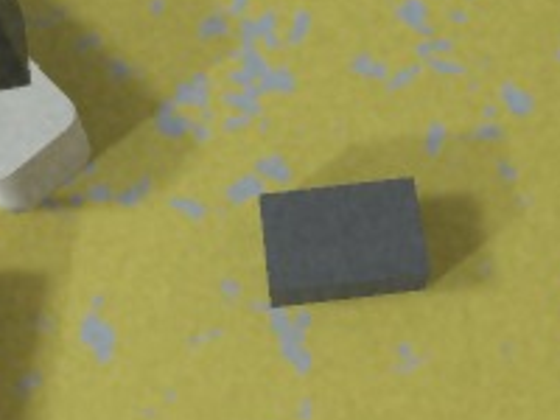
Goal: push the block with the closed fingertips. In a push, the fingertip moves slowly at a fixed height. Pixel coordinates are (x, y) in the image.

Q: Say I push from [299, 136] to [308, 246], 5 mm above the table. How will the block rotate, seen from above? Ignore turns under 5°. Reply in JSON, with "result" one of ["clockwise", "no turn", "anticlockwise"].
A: {"result": "anticlockwise"}
